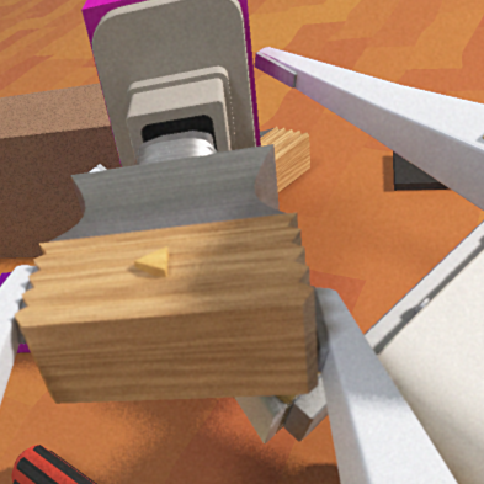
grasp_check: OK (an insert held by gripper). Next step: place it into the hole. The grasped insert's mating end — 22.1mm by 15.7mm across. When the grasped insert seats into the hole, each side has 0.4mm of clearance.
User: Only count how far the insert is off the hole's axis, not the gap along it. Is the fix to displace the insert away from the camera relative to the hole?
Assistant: Yes
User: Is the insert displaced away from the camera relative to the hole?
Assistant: No
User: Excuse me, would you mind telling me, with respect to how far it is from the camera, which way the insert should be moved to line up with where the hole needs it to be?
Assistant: Farther from the camera
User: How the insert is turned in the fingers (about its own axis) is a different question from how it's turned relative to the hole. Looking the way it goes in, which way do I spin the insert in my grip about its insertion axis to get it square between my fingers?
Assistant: Clockwise
